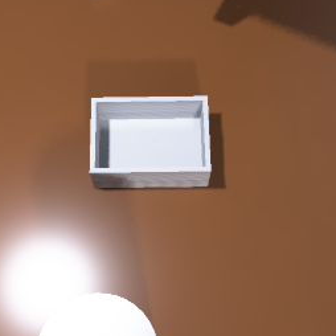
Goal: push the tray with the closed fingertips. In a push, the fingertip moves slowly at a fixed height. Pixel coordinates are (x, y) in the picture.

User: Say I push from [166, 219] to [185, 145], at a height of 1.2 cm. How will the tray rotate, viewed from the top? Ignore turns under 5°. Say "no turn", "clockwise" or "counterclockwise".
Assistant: counterclockwise
